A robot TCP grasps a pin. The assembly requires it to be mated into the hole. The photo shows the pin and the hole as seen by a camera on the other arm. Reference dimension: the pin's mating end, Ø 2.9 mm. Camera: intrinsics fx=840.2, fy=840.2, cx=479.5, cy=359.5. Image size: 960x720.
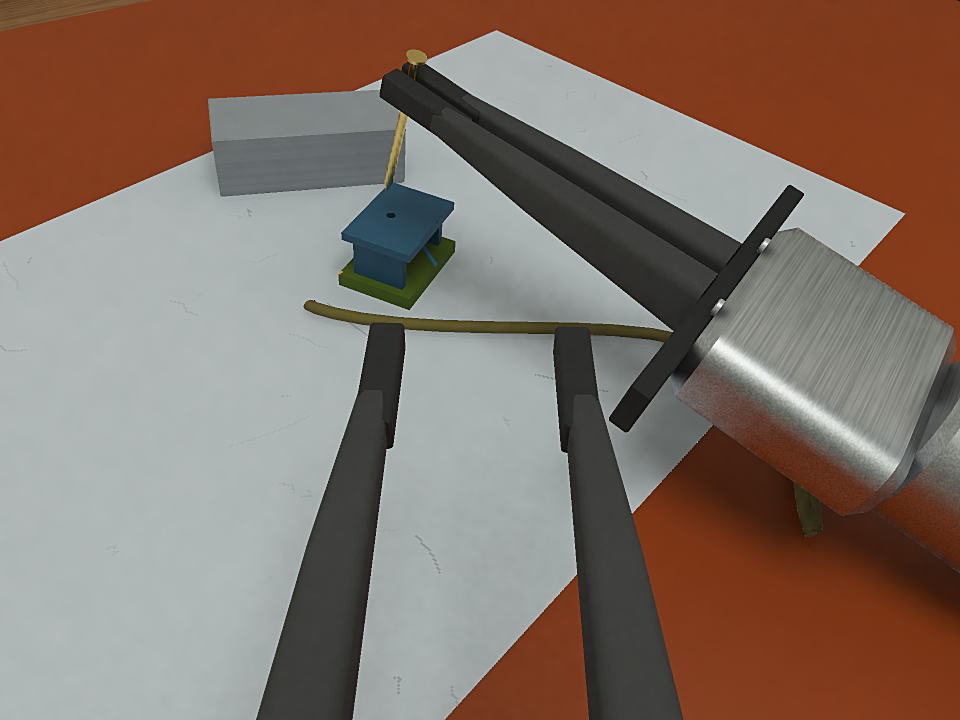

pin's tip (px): (386, 190)
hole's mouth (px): (391, 214)
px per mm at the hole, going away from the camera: 1.6
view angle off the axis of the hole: 55°
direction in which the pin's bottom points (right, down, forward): [-0.25, 0.59, 0.77]
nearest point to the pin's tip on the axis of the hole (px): (391, 185)
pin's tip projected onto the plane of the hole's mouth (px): (386, 220)
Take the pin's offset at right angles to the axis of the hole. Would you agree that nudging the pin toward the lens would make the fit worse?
Yes
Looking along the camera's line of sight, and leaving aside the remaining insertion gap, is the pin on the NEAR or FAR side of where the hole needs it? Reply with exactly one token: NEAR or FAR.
NEAR
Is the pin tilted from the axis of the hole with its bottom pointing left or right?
left
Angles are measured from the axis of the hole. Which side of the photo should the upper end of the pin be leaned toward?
The left.
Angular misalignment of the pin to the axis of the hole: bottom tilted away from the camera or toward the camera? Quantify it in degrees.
away, 8°
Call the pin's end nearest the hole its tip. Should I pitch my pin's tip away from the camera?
No.
